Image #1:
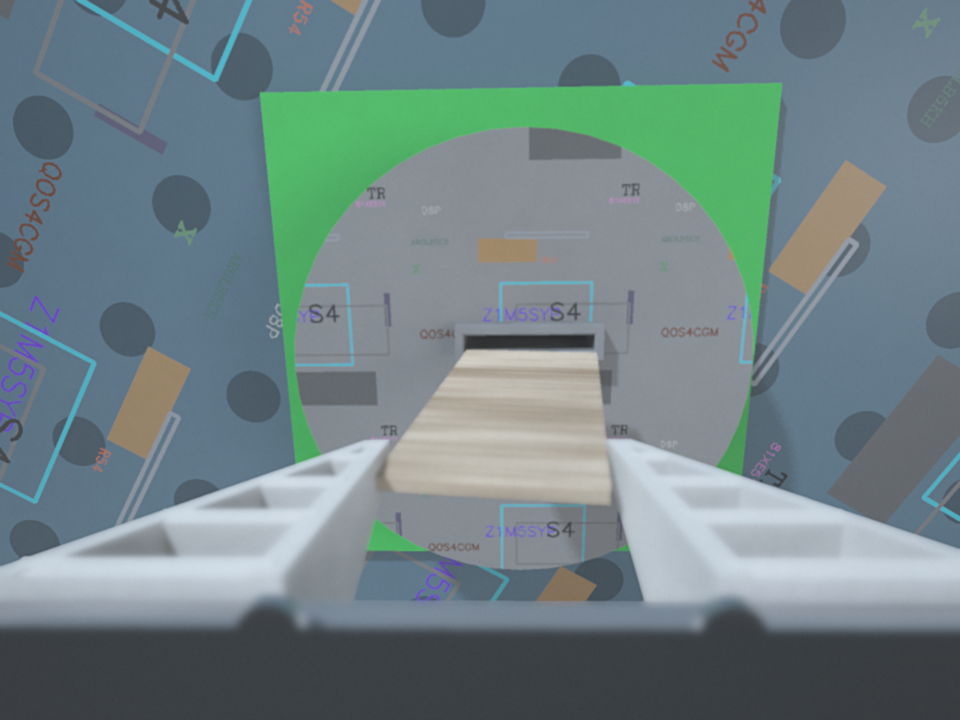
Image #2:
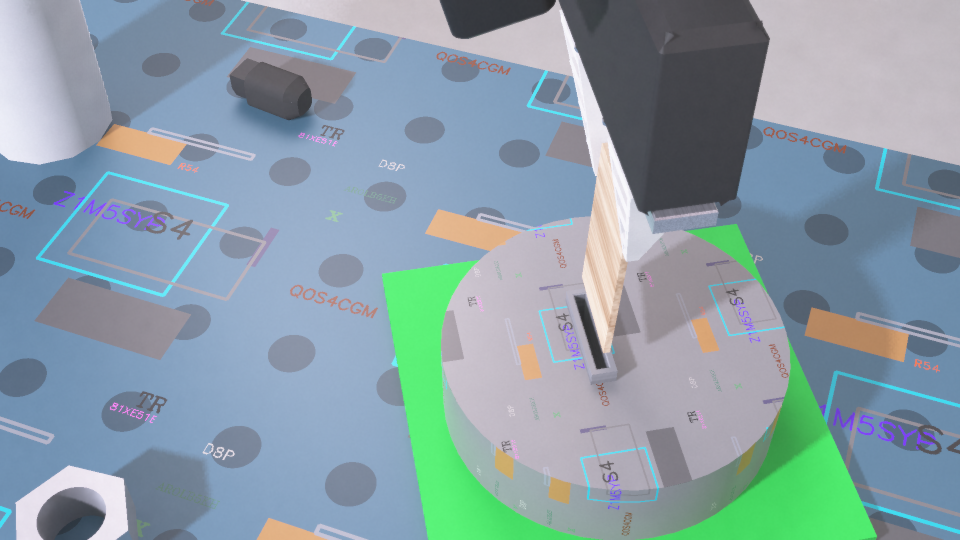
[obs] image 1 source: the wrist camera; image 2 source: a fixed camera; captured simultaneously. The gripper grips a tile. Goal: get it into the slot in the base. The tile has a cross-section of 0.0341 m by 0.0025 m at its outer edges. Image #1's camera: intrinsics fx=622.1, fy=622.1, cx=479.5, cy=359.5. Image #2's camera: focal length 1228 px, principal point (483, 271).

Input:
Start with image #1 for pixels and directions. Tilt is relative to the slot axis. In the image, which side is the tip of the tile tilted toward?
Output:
Right
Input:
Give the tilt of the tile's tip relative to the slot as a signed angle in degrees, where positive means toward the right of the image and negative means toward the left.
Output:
+7°
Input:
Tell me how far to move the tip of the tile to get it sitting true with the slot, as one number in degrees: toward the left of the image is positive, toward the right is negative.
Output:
7°
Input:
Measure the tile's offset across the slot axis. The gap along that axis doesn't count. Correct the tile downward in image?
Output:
No
